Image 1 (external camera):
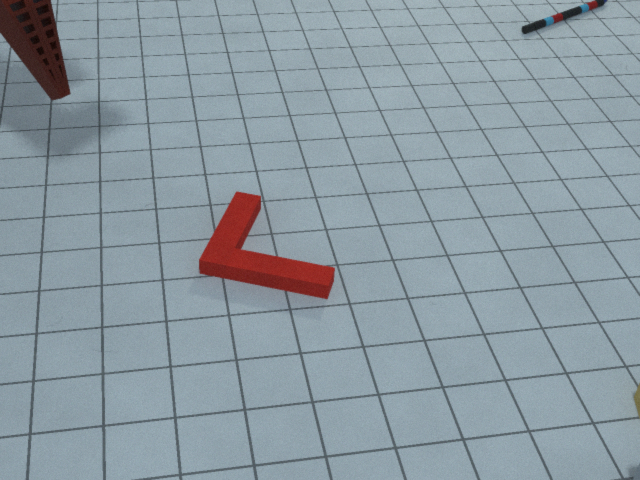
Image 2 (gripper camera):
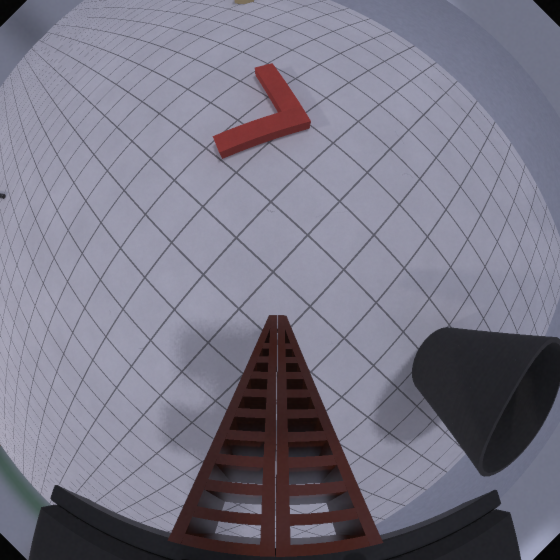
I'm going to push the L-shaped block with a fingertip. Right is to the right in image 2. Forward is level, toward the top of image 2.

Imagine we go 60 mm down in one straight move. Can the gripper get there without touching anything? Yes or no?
No
